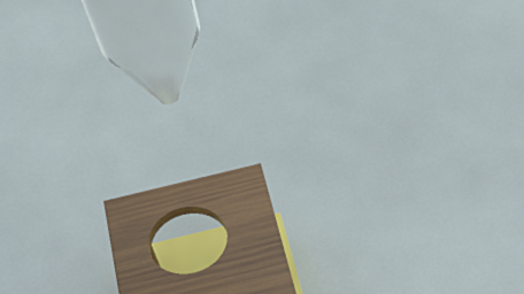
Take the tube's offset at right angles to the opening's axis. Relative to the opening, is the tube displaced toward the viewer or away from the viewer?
Away from the viewer
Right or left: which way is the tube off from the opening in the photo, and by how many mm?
Right, 5.9 mm
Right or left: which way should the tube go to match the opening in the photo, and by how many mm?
Left, 5.9 mm
